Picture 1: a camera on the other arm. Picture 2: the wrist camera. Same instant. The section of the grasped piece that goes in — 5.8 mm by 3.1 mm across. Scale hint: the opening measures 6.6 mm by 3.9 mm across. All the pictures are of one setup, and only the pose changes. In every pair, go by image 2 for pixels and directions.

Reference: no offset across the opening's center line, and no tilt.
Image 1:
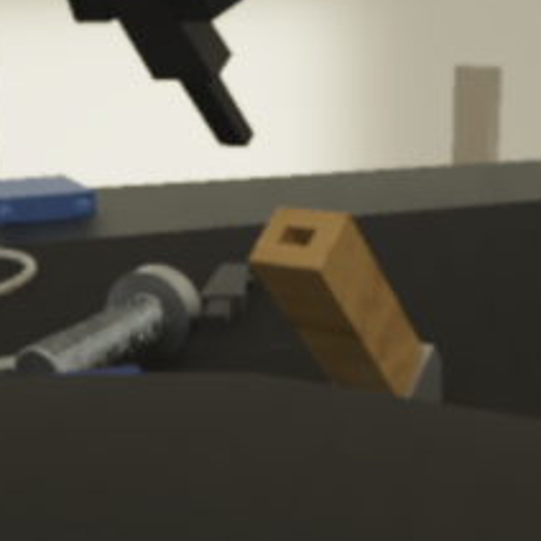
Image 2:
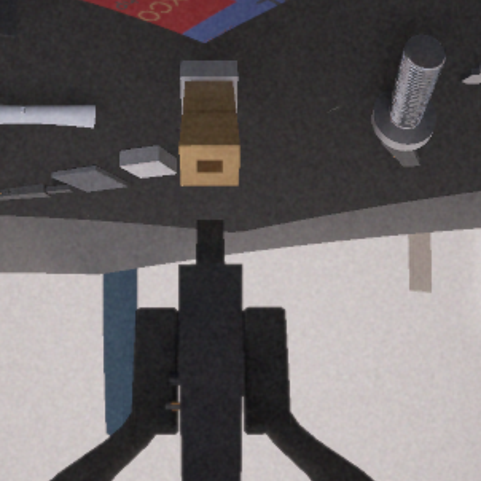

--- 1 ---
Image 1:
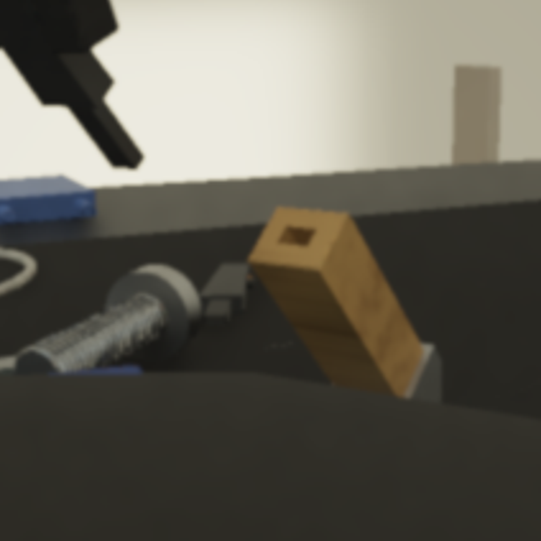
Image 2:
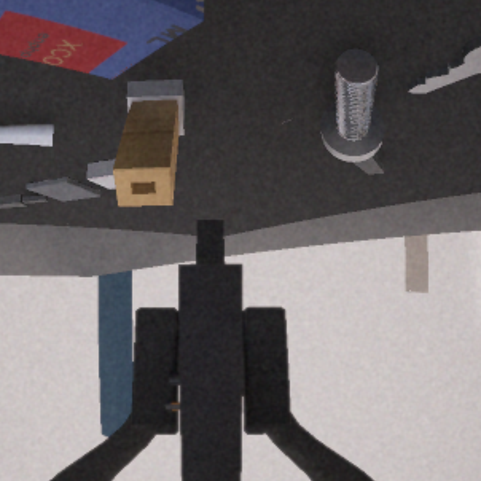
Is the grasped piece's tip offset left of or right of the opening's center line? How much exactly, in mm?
Right, 16.9 mm

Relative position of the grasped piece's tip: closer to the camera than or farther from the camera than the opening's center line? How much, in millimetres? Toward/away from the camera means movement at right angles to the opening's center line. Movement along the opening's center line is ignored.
Closer, 9.4 mm

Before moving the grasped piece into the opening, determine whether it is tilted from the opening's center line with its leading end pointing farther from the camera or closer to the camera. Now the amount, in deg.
0.0°

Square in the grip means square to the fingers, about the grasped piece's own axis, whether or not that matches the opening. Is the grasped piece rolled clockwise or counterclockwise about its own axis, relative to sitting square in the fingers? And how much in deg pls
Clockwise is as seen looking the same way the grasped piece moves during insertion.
0.0°

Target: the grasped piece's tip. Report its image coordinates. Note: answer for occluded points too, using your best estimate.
(210, 224)

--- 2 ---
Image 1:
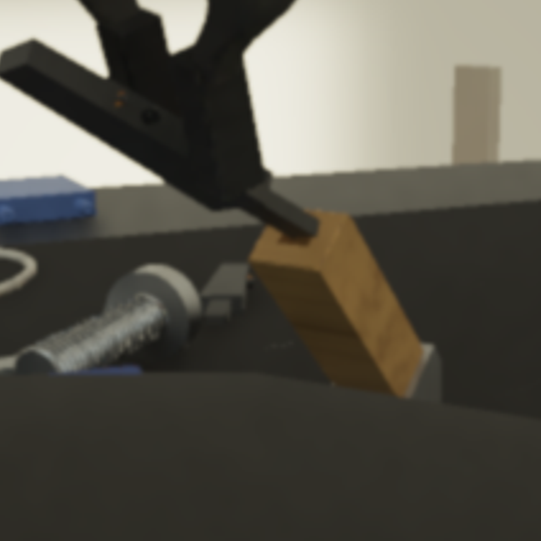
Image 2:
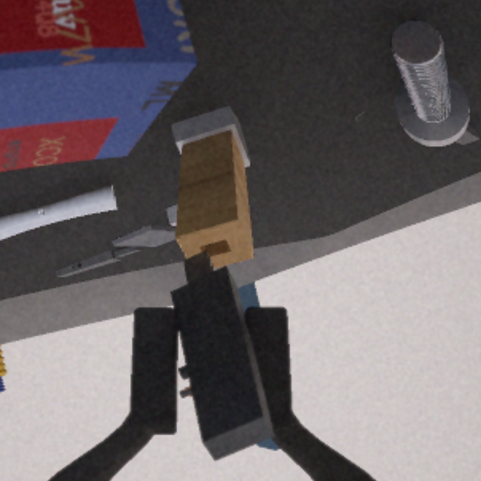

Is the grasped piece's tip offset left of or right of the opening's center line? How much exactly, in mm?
Left, 4.2 mm

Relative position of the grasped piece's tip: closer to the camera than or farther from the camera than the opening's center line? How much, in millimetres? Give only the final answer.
Farther, 0.6 mm

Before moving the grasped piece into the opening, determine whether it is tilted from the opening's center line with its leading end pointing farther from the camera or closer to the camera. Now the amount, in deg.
Farther, 20.2°

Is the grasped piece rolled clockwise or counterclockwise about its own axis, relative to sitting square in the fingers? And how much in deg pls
Counterclockwise, 24.9°

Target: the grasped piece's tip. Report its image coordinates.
(197, 260)
